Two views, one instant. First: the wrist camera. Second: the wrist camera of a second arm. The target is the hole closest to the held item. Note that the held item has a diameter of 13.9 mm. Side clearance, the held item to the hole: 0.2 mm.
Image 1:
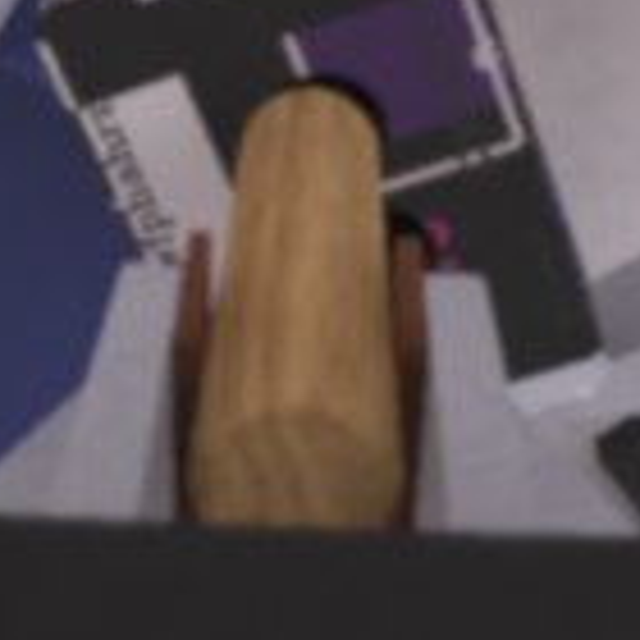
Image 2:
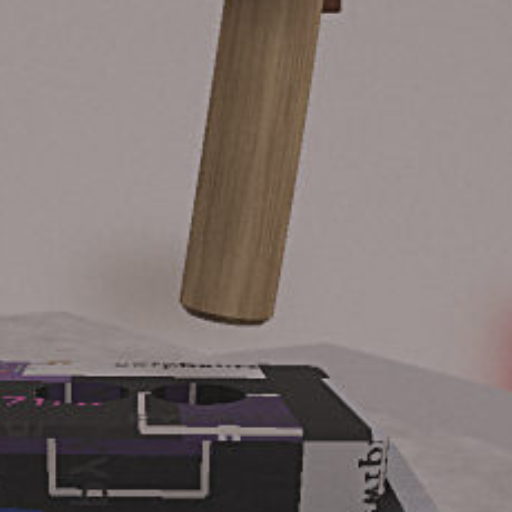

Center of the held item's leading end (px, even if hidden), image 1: (309, 150)
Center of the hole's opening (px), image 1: (323, 133)
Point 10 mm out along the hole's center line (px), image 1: (323, 173)
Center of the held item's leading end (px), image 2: (224, 317)
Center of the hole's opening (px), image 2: (198, 393)
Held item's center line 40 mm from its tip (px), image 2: (266, 46)
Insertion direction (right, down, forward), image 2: [-0.01, 0.97, 0.25]
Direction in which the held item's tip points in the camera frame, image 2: [-0.14, 0.94, 0.30]
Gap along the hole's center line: 11 mm
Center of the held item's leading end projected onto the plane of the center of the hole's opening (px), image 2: (222, 393)
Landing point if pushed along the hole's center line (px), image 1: (311, 106)

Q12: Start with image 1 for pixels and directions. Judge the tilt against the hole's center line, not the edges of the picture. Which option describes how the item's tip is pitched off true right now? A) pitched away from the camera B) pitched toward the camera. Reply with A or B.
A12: A

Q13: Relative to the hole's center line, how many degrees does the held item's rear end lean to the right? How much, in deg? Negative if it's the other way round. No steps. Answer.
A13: 0.0

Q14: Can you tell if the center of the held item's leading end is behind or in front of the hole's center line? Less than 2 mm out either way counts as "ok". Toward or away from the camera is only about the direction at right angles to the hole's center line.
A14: In front

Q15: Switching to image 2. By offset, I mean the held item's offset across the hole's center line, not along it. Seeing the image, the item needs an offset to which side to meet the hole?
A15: The left

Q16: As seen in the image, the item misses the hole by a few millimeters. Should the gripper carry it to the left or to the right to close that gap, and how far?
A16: To the left, 4 mm
